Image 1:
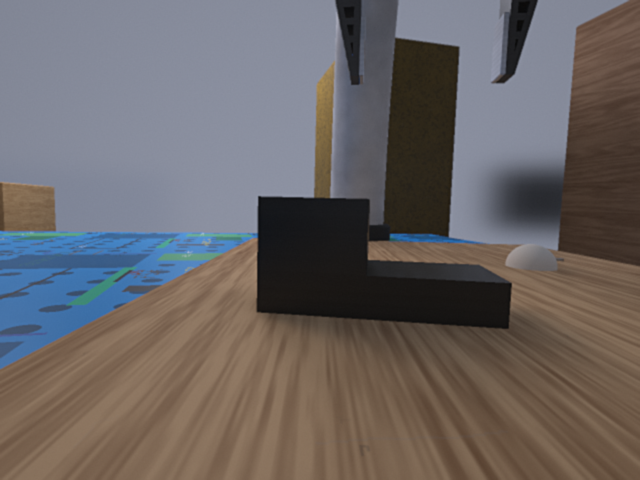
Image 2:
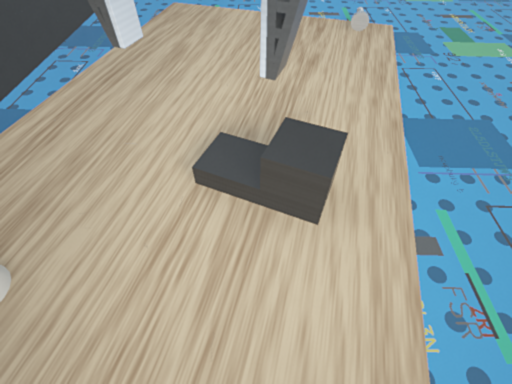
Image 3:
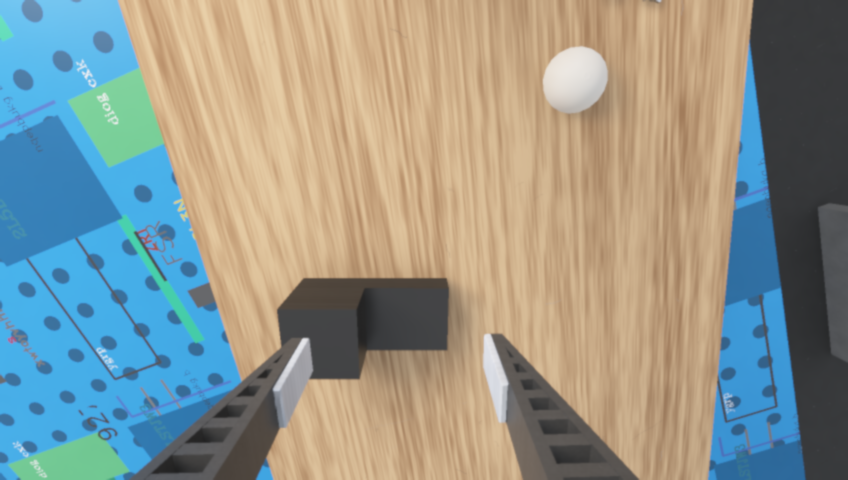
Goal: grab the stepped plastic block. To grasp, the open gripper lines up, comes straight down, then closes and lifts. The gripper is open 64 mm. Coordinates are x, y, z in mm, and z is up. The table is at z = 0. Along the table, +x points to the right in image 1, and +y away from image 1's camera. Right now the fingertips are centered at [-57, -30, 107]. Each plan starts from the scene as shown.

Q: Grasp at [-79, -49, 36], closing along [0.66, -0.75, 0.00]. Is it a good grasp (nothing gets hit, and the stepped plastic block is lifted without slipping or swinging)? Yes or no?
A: No

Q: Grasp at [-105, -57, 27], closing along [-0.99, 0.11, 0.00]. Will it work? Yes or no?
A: Yes

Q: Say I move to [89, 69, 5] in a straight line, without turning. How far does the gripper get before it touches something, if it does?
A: About 186 mm

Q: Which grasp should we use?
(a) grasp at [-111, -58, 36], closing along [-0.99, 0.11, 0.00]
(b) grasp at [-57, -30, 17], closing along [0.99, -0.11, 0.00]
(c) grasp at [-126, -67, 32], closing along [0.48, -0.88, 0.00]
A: (a)

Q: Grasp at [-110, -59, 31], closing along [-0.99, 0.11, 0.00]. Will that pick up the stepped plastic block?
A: Yes

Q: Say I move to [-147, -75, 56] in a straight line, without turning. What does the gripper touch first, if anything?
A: Nothing
